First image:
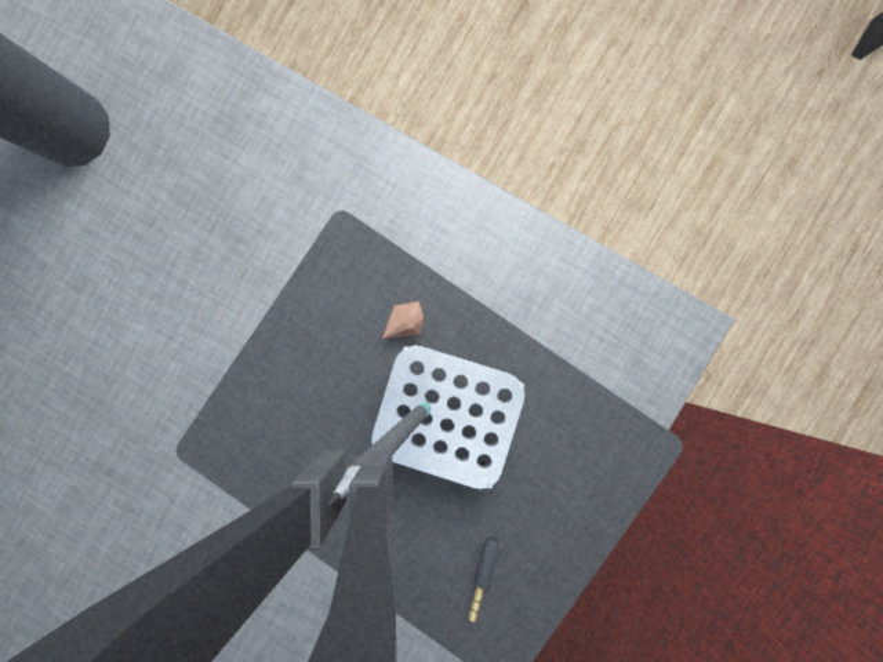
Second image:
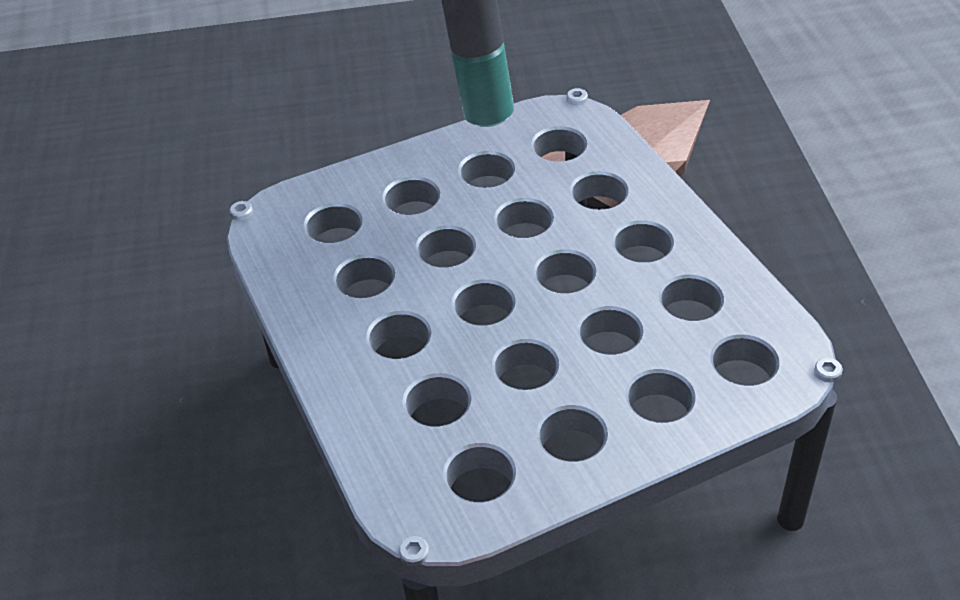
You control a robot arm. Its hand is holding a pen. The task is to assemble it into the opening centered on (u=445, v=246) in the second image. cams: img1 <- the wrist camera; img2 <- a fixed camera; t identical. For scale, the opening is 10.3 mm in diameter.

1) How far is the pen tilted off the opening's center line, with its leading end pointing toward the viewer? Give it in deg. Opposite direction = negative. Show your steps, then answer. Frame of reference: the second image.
If it were straight, the pen would be seen about 53° from end-on
It's seen about 59° from end-on
Its tail end leans 59 - 53 = 6° away from the viewer, so its leading end points toward the viewer
=> 6

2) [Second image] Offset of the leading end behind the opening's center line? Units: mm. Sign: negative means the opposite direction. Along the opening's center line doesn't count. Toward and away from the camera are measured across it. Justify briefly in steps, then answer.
The second image: leading end at (489, 116), opening at (445, 246)
The first image: leading end at (424, 408), opening at (425, 418)
Let g be the gap along the axis, d the offset away from the second image's camera, and s the offset to the right in the second image
s ≈ 9.7 mm
In the second image it looks 21.7 mm out along the axis: 0.73 g + 0.69 d - 0.02 s = 21.7
In the first image it looks -1.9 mm across the axis (right is positive): -0.89 d + 0.46 s = -1.9
Solving: g = 23.2 mm, d = 7.1 mm
=> 7.1

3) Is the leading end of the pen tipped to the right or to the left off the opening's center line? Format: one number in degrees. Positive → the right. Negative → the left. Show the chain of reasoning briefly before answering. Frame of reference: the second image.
Leading end at (489, 116)
10 mm back along its center line: (480, 65)
If it were straight, that would be at (486, 68)
The difference has a component of 5.8 px to the left
At about 5.95 px/mm, that's 5.8 / 5.95 = 1.0 mm
Its tail end leans asin(1.0 / 10) = 6° that way, so its leading end points to the right
=> 6

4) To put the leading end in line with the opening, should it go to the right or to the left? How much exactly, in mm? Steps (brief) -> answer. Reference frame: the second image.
Leading end at (489, 116), opening at (445, 246)
Gap along the axis ≈ 23.4 mm
Pushed straight in, it lands at (495, 216)
Its miss has a component of 52.1 px to the right
Scale that way ≈ 5.37 px/mm
Offset = 52.1 / 5.37 = 9.7 mm
=> Left, 9.7 mm

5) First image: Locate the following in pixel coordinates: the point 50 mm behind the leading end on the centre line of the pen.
(405, 427)

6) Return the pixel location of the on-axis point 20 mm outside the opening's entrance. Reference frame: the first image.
(423, 425)

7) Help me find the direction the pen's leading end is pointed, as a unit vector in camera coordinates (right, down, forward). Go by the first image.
[0.18, -0.01, 0.98]

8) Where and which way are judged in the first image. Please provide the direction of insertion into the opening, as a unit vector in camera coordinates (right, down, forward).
[0.03, 0.00, 1.00]

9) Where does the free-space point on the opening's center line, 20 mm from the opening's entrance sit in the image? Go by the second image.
(437, 161)

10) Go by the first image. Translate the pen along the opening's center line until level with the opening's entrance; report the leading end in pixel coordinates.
(426, 402)
